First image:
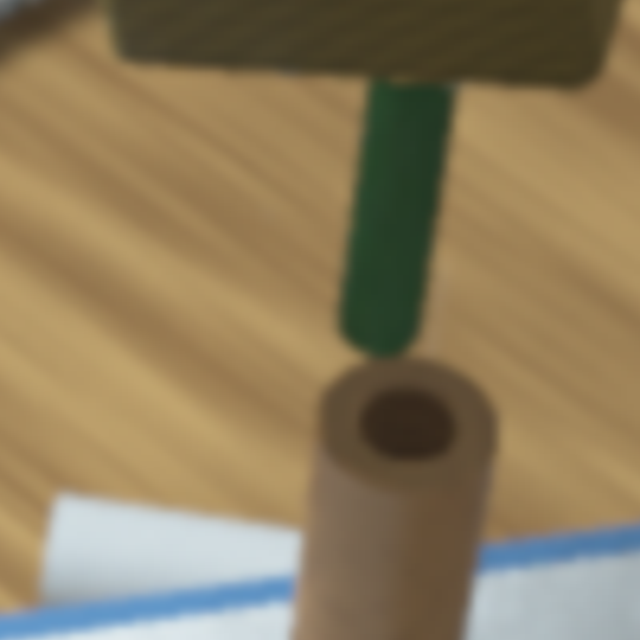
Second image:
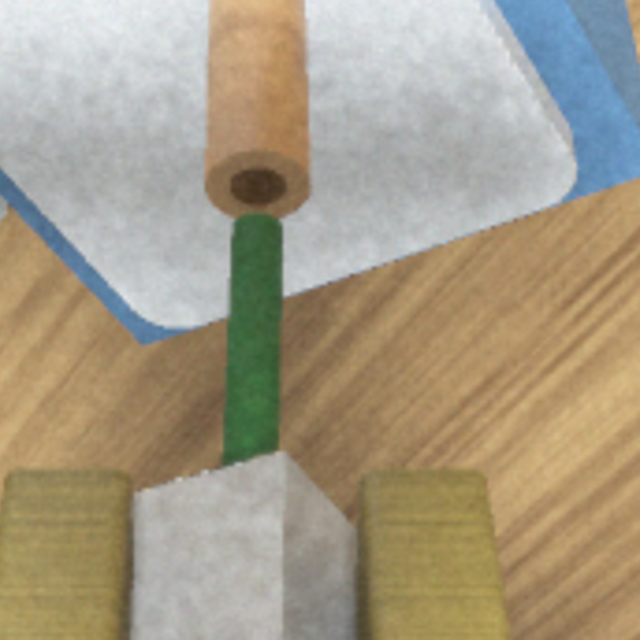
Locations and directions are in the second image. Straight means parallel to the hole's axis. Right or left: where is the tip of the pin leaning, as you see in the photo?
right

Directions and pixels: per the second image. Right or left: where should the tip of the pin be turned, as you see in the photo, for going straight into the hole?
left

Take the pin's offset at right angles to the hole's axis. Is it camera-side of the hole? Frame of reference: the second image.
Yes.

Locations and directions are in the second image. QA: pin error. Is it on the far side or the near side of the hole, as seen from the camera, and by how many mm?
Near side, 2 mm

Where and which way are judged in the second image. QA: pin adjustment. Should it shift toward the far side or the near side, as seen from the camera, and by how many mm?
Far side, 2 mm
